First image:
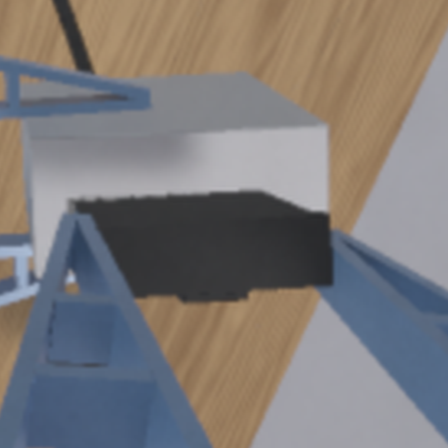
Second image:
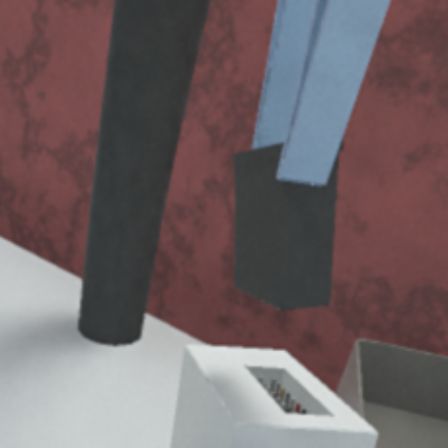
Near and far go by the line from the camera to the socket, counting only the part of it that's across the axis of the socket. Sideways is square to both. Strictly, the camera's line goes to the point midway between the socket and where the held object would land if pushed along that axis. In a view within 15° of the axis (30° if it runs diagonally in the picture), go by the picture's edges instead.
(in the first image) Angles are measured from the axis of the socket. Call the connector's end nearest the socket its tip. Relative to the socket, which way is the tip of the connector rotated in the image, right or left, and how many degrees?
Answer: Left, 6 degrees
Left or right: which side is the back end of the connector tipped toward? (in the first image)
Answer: Right
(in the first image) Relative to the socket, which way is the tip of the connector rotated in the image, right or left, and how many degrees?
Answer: Left, 6 degrees
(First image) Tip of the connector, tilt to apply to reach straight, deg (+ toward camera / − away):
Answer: 6°
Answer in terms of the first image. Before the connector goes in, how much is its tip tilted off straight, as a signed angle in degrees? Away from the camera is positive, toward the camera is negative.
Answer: +6°
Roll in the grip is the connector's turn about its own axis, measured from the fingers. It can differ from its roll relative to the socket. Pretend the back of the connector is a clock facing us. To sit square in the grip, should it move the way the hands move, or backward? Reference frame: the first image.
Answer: It should move the way the hands move, 8°.
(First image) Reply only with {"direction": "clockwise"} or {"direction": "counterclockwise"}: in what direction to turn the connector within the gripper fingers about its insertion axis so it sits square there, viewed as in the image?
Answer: {"direction": "clockwise"}
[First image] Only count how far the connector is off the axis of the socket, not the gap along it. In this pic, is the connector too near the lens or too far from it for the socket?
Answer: Too near
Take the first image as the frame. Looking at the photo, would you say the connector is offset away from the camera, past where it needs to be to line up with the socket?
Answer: No
